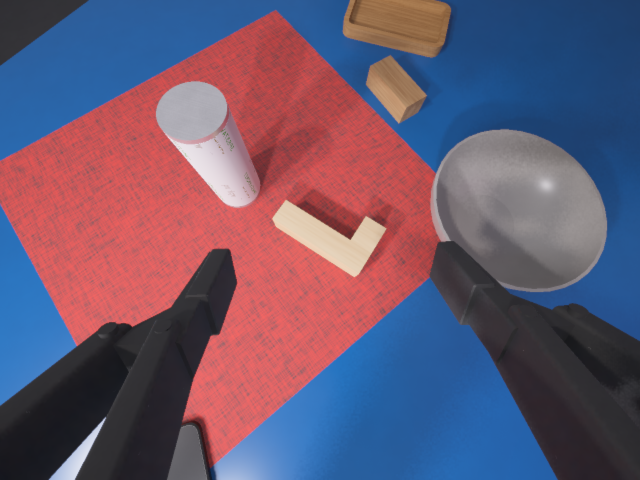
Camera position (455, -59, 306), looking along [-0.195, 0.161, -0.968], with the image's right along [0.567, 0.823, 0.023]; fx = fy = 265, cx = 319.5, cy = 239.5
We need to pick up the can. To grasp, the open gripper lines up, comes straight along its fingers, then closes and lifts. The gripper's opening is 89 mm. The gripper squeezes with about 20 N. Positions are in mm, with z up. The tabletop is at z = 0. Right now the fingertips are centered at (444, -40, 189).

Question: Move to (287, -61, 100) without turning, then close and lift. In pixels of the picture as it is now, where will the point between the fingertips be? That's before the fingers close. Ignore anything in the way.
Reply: (203, 146)

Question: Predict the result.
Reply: It's held firmly, and lifts cleanly.
